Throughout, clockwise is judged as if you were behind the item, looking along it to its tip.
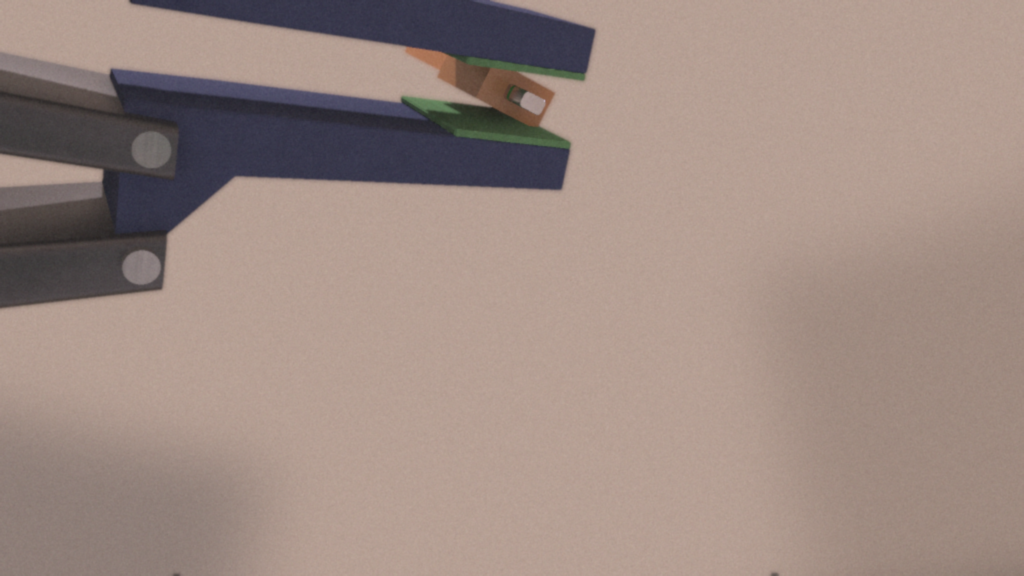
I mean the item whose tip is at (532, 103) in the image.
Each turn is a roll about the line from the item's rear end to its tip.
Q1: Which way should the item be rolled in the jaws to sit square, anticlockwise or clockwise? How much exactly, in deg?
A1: 17.9 degrees clockwise

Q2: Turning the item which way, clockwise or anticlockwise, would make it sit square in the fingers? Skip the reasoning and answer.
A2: clockwise

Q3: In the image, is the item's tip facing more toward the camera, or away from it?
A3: toward
